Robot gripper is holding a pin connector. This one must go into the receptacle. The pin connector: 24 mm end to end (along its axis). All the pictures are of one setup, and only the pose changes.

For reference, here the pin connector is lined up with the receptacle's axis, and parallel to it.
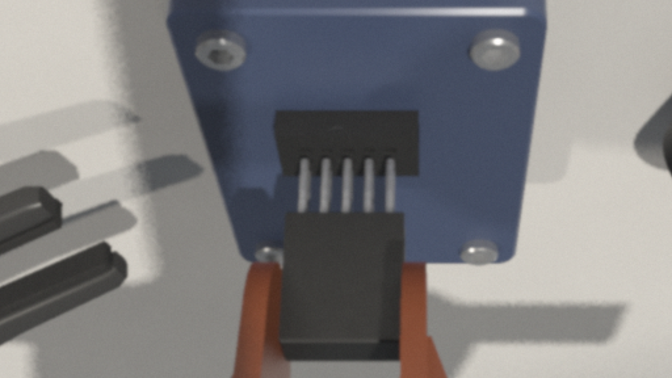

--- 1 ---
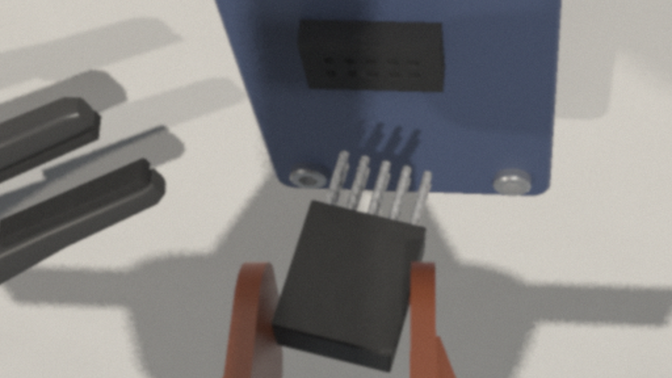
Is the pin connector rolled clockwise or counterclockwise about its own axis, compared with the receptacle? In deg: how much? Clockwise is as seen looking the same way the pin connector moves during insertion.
clockwise, 6°
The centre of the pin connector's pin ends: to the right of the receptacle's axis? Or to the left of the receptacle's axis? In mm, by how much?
right, 2.9 mm
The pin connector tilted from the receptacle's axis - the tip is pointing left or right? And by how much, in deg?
right, 10°
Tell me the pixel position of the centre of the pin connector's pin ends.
(386, 168)

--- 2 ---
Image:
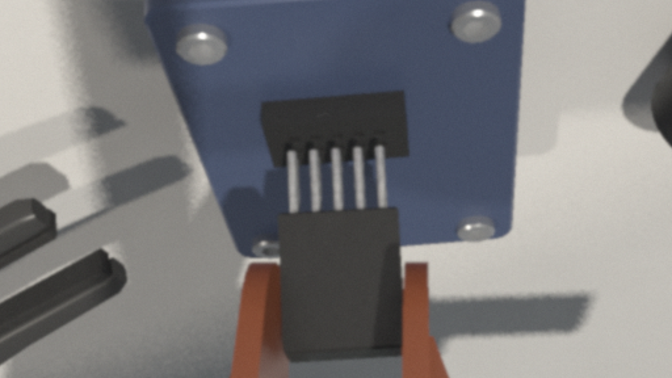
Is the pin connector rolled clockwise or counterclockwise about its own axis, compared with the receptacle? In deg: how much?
clockwise, 2°
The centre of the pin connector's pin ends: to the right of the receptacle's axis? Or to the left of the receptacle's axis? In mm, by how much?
left, 0.3 mm
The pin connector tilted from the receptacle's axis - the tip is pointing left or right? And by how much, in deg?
0°
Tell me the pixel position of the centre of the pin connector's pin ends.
(336, 154)

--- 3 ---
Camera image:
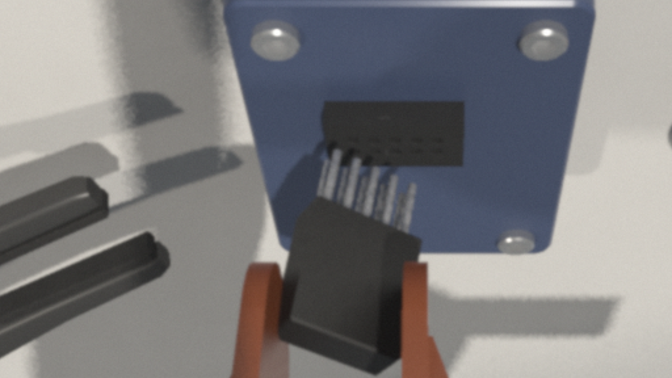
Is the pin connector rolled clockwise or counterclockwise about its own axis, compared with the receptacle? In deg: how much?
clockwise, 29°
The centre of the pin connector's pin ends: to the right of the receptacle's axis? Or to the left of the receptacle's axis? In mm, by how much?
left, 2.9 mm
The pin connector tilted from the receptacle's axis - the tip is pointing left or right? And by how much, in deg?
right, 8°
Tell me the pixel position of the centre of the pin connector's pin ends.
(370, 173)

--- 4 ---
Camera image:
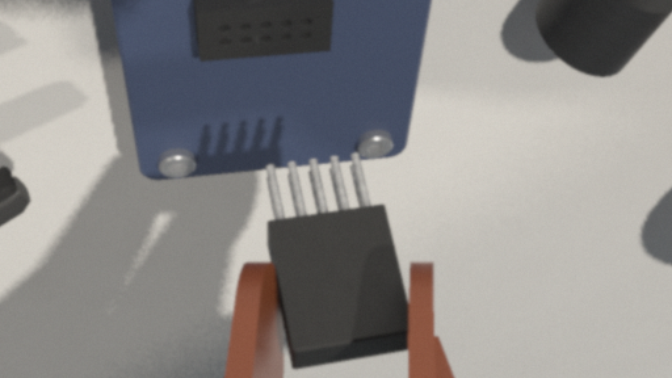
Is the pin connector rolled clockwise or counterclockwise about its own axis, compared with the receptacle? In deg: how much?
counterclockwise, 1°
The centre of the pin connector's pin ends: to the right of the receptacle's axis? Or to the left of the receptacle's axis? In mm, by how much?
right, 2.7 mm
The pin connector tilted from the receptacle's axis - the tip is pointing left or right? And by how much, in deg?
left, 2°
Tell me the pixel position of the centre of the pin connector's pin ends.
(312, 166)

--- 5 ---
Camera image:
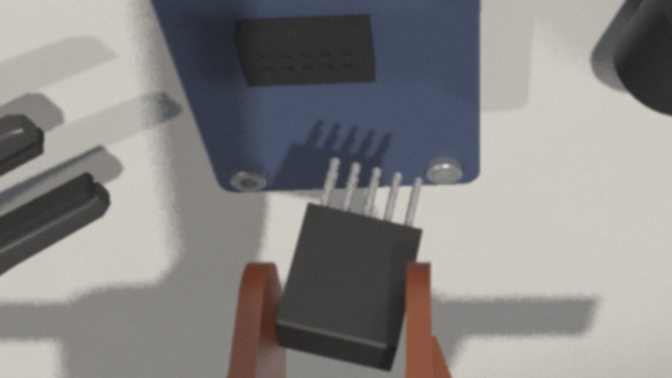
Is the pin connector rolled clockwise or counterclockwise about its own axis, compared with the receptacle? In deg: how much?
clockwise, 11°
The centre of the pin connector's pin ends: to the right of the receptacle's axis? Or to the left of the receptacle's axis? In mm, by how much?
right, 8.8 mm
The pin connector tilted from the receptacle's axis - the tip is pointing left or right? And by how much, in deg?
right, 11°
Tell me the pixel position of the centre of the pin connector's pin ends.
(375, 176)
